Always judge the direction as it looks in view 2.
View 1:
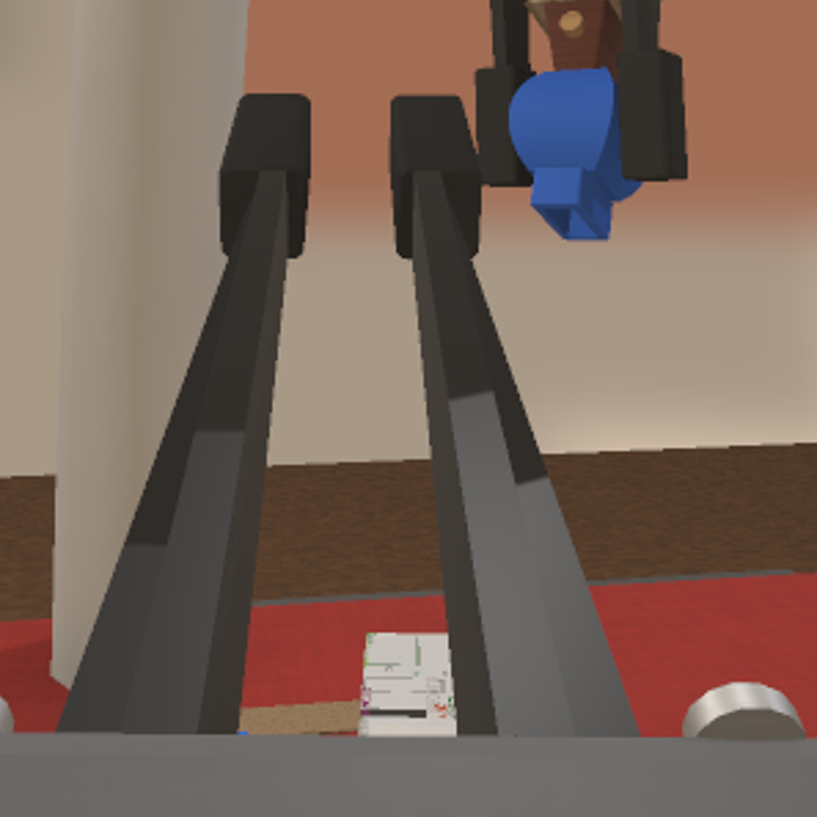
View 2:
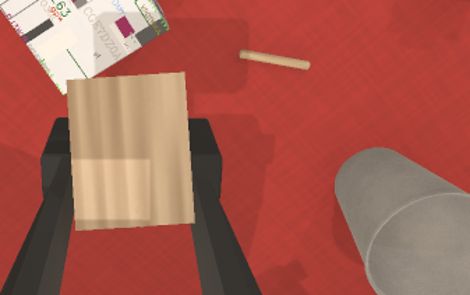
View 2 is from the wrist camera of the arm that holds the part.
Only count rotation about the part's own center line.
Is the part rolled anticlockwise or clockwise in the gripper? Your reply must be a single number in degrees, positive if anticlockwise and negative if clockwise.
4
